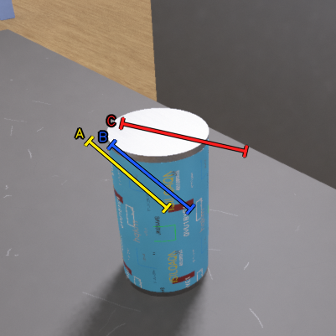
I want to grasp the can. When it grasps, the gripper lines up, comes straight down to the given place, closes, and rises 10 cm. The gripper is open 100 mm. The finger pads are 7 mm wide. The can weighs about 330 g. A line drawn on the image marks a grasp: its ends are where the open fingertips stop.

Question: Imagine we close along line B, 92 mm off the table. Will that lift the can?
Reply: Yes.
